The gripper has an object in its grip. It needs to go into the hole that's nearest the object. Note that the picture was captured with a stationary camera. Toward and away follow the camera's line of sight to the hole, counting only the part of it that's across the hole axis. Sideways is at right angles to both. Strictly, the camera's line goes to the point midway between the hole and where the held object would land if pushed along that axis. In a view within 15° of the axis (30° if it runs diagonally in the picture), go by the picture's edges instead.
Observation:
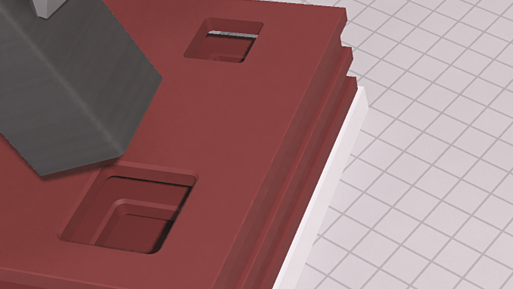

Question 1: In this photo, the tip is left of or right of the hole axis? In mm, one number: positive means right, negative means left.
0
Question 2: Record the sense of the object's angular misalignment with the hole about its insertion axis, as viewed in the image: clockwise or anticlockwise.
anticlockwise
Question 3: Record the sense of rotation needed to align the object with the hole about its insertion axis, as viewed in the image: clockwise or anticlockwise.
clockwise
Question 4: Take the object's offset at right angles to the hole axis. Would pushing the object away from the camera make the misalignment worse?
No
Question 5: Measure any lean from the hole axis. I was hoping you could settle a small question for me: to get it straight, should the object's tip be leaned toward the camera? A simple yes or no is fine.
No
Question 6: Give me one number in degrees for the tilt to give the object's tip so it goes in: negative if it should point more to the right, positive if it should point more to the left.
+18.4°
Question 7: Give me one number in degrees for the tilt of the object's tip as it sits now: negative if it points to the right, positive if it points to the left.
-18.4°
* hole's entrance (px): (128, 204)
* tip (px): (101, 125)
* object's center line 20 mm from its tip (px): (54, 69)
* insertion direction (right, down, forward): [0.12, 0.75, 0.65]
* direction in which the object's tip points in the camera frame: [0.48, 0.71, 0.52]
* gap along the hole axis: 34 mm
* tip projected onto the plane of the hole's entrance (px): (132, 216)
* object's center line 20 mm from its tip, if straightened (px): (80, 66)
